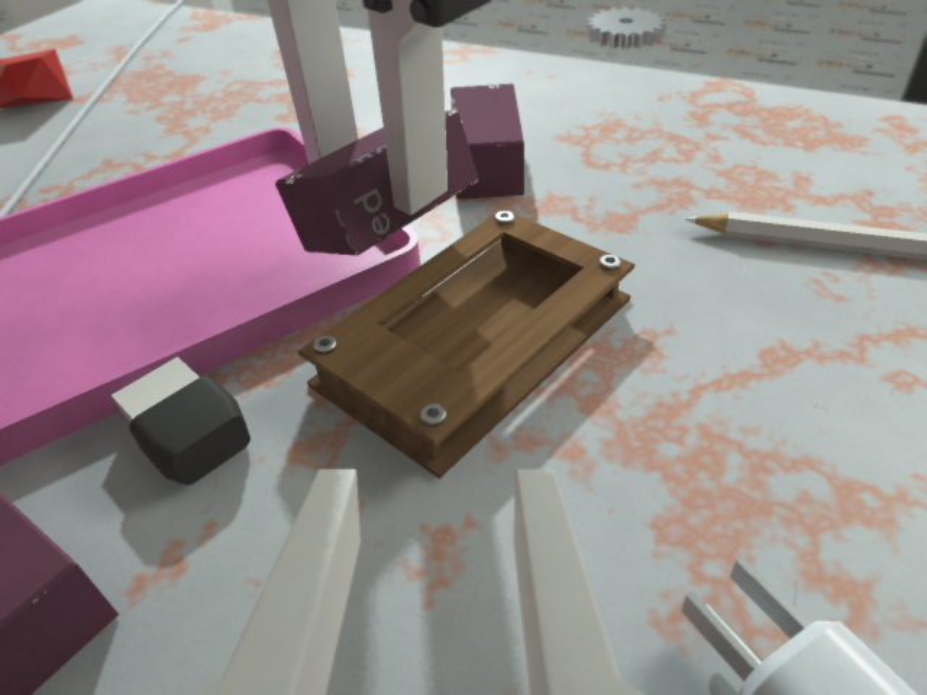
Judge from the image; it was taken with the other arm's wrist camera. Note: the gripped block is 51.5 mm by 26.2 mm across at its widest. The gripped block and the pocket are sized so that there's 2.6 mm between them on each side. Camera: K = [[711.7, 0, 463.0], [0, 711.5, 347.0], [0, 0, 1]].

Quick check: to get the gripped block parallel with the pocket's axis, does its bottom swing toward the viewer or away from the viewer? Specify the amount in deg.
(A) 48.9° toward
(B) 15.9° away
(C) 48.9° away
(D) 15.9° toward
B

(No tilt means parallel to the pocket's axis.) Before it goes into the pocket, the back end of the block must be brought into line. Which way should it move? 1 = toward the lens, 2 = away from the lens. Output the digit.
1

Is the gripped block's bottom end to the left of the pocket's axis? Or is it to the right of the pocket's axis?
left

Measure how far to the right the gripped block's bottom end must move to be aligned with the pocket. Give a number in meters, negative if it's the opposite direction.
0.024

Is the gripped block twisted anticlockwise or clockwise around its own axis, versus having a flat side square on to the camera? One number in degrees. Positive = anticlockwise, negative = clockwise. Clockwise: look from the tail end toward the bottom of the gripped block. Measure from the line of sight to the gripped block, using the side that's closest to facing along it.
35.5

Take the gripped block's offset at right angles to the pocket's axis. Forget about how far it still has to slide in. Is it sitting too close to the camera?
No

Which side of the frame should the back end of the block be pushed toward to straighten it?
Right

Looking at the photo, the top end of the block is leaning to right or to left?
left
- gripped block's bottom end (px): [394, 216]
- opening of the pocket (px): [483, 294]
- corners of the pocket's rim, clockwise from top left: [376, 323], [503, 231], [584, 267], [459, 372]
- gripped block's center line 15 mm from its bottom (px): [377, 169]
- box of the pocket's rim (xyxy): [376, 231, 584, 372]
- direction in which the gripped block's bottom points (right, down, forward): [0.30, 0.84, 0.45]
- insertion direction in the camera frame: [0.06, 0.73, 0.68]
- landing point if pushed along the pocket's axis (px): [399, 252]
